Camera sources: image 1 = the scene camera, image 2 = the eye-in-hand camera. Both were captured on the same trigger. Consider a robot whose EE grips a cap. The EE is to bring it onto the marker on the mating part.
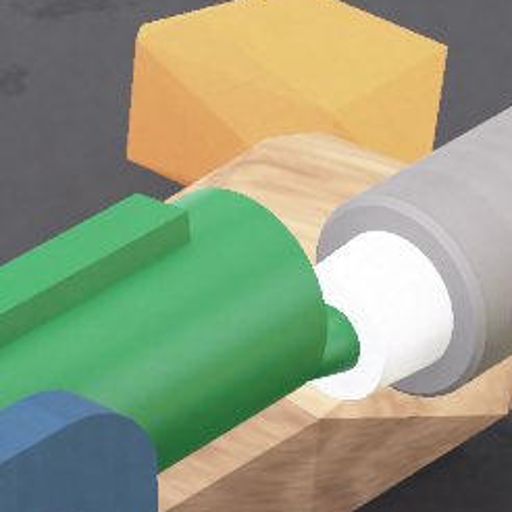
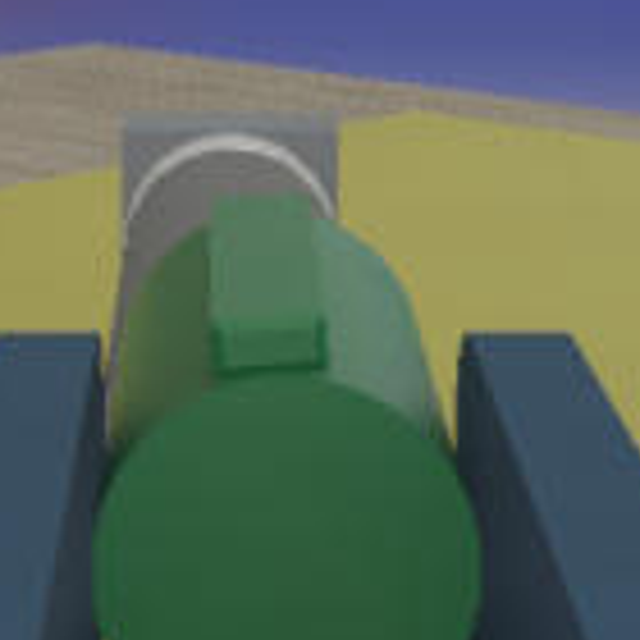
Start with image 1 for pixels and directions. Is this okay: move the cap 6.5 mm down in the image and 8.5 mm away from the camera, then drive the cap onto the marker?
Yes. It's already straight, so go ahead.

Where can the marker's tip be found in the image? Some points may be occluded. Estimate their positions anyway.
(288, 363)

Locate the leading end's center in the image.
(244, 290)

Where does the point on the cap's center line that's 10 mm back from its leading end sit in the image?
(153, 343)

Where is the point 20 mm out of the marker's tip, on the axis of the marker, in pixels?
(112, 470)

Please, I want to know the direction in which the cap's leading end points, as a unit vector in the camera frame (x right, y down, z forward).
[0.70, -0.42, 0.58]

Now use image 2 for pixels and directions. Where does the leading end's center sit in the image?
(271, 359)

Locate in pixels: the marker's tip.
(234, 510)

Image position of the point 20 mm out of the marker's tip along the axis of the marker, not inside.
(236, 625)

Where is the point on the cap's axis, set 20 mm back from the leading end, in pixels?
(278, 459)

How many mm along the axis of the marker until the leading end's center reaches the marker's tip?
7.4 mm

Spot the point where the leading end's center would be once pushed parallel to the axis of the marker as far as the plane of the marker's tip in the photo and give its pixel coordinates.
(268, 327)

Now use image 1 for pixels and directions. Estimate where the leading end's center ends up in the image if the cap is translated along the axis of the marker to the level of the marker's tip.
(309, 253)
